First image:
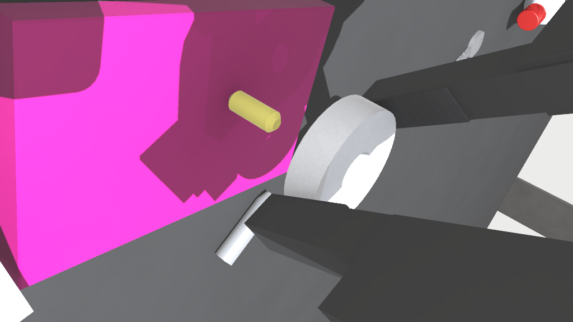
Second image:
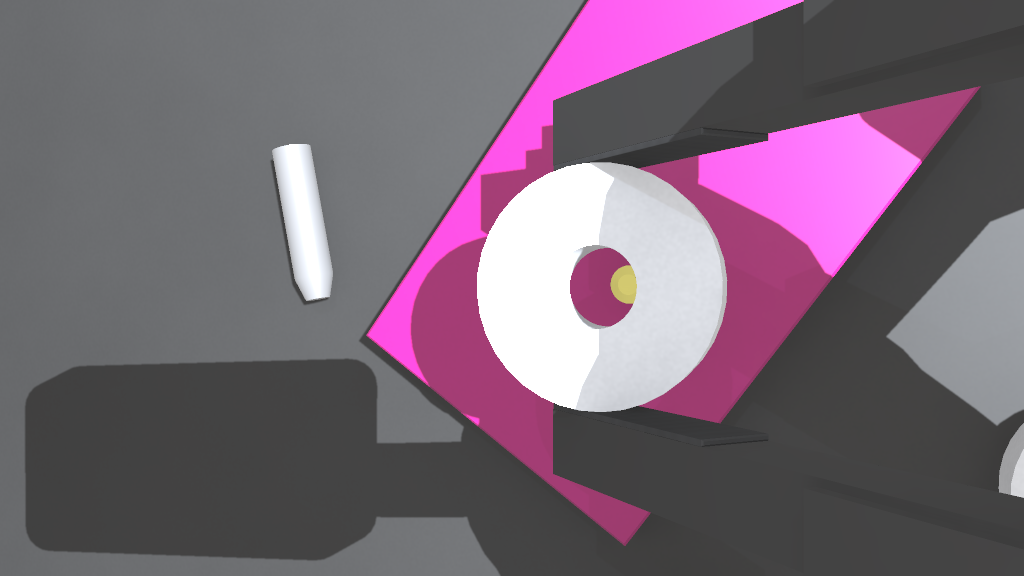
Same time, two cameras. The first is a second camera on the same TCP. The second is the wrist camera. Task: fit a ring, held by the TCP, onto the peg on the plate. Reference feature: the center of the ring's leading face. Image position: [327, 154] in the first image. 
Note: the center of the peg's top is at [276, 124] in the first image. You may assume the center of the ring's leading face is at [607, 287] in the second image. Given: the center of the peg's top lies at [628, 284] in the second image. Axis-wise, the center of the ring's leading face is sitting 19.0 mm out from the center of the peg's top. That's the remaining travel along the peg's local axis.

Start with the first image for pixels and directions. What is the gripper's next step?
It's lined up and straight, so slide it straight on.
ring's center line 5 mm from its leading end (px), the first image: [342, 163]
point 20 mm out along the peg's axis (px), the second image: [606, 287]
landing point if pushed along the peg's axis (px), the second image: [628, 284]
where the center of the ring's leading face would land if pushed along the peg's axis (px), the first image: [276, 124]
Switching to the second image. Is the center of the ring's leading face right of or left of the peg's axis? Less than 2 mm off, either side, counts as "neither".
neither
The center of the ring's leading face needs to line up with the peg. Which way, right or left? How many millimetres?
left, 0.1 mm
